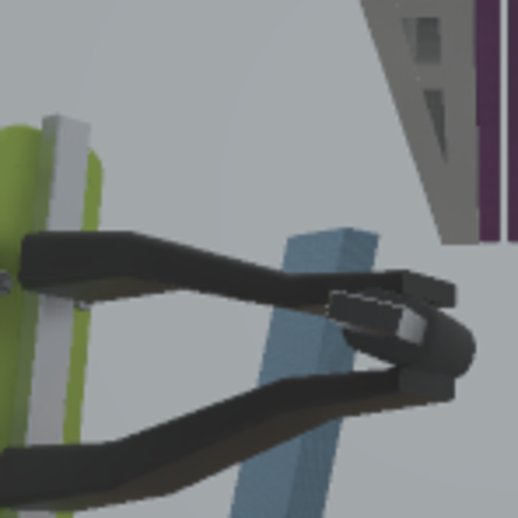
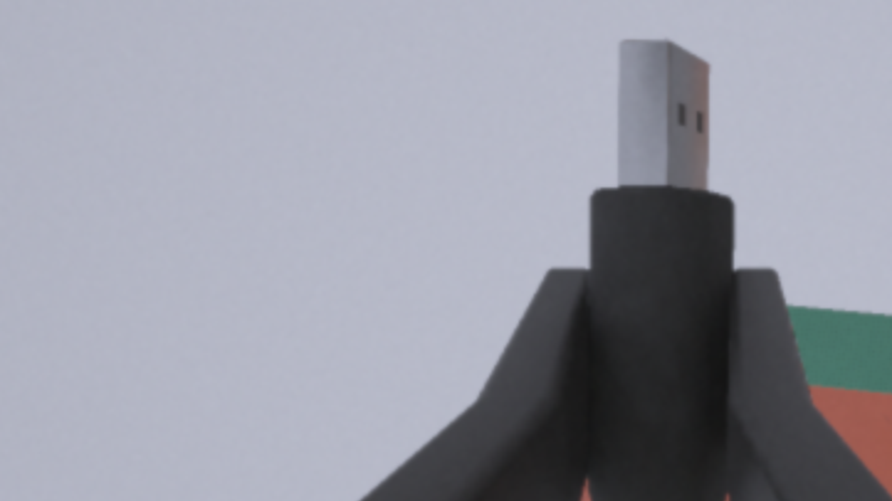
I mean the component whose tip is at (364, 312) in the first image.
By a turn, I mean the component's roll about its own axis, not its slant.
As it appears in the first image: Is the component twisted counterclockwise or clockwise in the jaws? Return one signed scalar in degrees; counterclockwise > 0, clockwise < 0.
-14
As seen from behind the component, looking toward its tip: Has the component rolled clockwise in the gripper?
no
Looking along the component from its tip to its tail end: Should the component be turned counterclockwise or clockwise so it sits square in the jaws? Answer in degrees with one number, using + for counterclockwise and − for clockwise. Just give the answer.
14
